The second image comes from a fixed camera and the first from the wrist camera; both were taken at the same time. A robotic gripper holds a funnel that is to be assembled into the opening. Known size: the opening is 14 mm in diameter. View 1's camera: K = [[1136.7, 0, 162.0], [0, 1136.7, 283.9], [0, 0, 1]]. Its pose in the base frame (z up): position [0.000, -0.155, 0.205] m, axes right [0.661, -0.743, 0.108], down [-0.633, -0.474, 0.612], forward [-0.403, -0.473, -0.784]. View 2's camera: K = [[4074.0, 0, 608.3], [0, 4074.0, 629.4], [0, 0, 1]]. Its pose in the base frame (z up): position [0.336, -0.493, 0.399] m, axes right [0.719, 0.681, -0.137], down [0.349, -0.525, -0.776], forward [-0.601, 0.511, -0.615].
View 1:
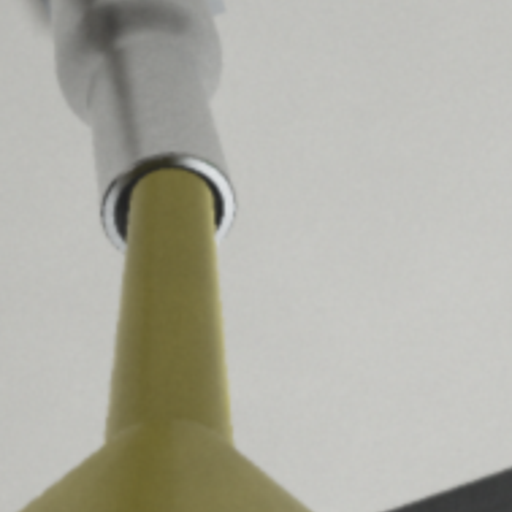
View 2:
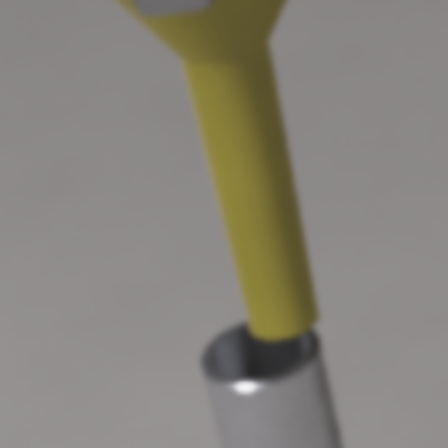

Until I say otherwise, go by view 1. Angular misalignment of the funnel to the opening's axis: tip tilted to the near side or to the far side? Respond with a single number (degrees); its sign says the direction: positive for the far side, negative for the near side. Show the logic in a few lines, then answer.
Tip at (171, 203)
30 mm back along its center line: (169, 378)
If it were straight, that would be at (206, 372)
The difference has a component of 0.0 px to the far side
At about 7.43 px/mm, that's 0.0 / 7.43 = 0.0 mm
Its tail end leans asin(0.0 / 30) = 0° that way
=> 0

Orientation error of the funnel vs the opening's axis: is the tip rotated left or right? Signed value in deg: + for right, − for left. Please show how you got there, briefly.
Tip at (171, 203)
30 mm back along its center line: (169, 378)
If it were straight, that would be at (206, 372)
The difference has a component of 37.3 px left
At about 10.15 px/mm, that's 37.3 / 10.15 = 3.7 mm
Its tail end leans asin(3.7 / 30) = 7° that way, so its tip points right
=> 7

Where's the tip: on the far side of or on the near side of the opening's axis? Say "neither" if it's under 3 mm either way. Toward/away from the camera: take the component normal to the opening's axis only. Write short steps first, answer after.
View 1: tip at (171, 203), opening at (169, 212)
View 2: tip at (284, 322), opening at (259, 350)
Let g be the gap along the axis, d the offset away from view 1's camera, and s the offset to the right in view 1
s ≈ 0.5 mm
In view 1 it looks -1.1 mm out along the axis: 0.57 g + 0.82 d = -1.1
In view 2 it looks 3.1 mm out along the axis: 0.84 g + 0.03 d - 0.55 s = 3.1
Solving: g = 4.2 mm, d = -4.2 mm
=> Near side
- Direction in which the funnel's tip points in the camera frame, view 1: [0.01, -0.63, 0.78]
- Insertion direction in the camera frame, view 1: [-0.11, -0.61, 0.78]
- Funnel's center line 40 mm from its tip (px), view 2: (226, 55)
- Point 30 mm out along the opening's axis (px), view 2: (217, 167)
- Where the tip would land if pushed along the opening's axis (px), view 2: (290, 346)
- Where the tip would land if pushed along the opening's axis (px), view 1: (167, 184)
